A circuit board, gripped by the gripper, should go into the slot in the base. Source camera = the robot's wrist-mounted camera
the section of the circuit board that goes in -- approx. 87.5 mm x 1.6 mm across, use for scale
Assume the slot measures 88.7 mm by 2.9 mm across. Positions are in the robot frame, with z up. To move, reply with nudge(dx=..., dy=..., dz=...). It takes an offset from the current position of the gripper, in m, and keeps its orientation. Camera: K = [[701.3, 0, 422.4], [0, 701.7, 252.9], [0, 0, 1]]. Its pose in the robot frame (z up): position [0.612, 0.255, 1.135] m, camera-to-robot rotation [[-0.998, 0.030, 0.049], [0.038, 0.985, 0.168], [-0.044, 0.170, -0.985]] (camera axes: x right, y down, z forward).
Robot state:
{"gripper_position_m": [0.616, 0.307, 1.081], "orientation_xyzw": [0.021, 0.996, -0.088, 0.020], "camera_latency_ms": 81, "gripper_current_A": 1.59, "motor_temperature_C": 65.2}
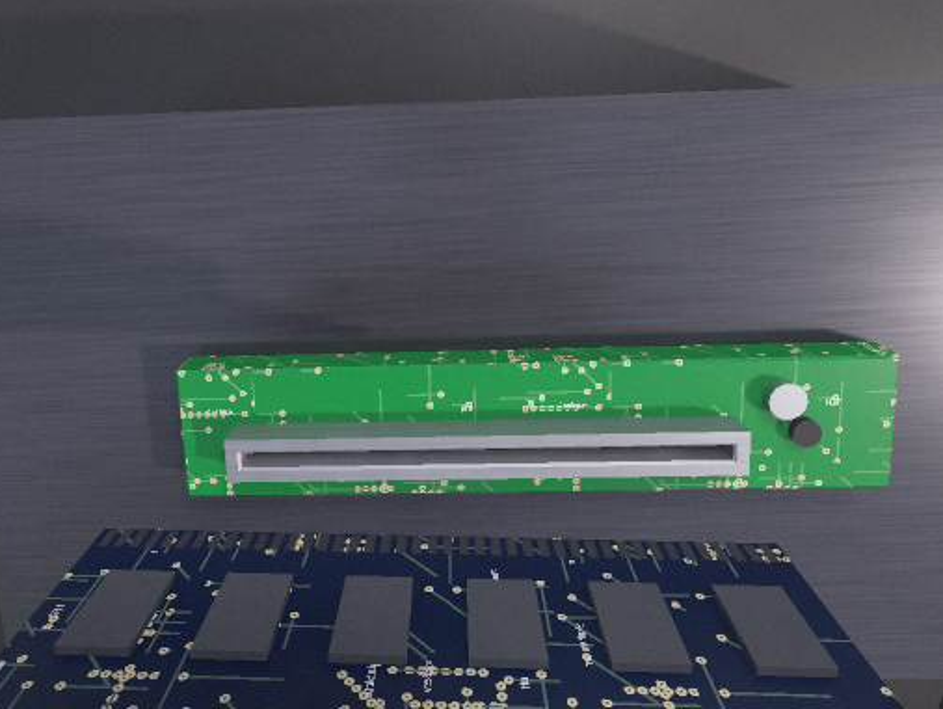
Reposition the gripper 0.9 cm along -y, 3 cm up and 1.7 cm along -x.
nudge(dx=-0.017, dy=-0.009, dz=0.030)
